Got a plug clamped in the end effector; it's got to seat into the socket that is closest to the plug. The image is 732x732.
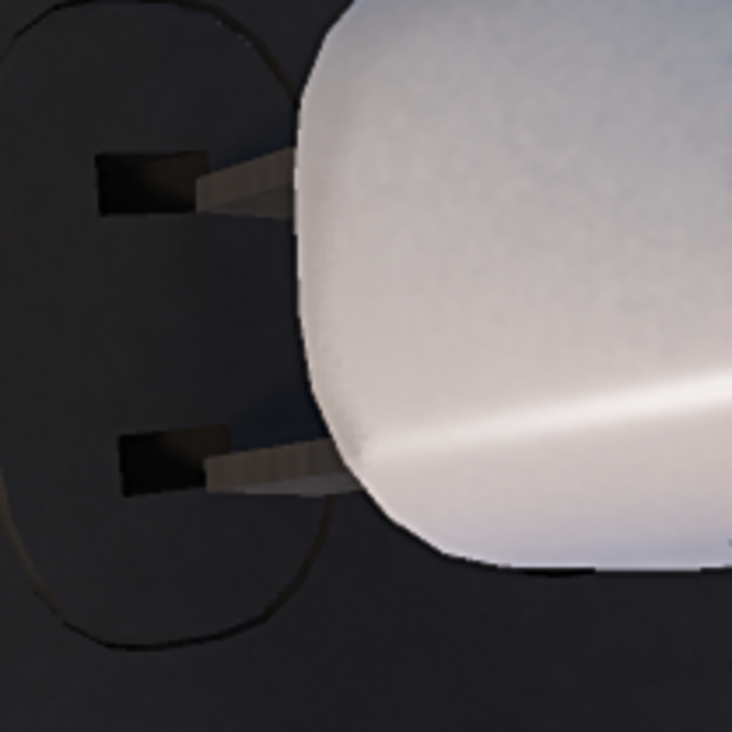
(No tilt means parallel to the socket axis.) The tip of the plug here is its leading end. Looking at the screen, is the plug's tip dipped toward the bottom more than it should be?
Yes
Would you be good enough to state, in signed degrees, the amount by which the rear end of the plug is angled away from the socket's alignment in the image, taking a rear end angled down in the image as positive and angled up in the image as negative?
-4.7°
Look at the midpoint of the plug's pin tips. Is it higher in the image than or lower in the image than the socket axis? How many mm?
lower, 1.3 mm
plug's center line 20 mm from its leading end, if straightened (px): (710, 286)
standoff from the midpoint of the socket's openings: 2.3 mm
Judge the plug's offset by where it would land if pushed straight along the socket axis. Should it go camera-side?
Yes.
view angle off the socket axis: 50.9°
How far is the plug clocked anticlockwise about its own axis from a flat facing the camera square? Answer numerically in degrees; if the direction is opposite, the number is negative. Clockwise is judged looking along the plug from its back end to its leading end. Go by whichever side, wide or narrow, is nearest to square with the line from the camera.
-13.1
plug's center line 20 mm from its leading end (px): (645, 249)
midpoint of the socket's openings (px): (165, 321)
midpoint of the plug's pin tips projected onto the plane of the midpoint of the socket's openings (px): (208, 344)
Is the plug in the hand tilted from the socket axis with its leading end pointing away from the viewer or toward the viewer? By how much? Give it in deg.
away, 9.7°
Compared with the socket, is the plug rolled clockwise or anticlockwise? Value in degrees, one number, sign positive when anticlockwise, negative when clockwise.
-7.3
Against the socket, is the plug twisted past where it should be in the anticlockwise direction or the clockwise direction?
clockwise
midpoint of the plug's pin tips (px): (251, 339)
